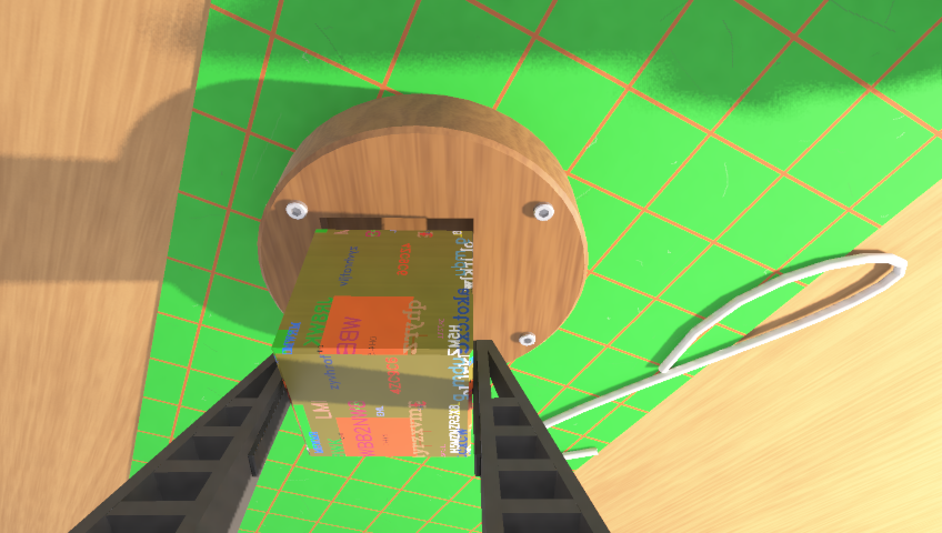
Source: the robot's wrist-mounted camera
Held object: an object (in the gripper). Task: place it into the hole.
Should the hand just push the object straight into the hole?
Yes. It's lined up and straight, so guide it straight in.

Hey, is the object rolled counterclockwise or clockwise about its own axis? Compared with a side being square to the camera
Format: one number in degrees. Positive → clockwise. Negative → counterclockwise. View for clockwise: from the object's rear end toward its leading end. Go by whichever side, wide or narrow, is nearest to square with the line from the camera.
-10.3
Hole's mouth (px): (402, 275)
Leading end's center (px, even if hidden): (400, 285)
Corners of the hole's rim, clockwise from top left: (319, 217), (473, 218), (471, 324), (341, 323)
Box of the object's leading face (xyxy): [320, 230, 469, 332]
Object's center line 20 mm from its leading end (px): (393, 333)
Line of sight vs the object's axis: 42.9 degrees
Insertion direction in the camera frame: [-0.01, -0.65, 0.76]
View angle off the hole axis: 42.0 degrees
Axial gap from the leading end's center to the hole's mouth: 5.1 mm
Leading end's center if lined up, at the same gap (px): (400, 286)
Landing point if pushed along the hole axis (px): (401, 274)
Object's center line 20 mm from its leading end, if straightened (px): (393, 334)
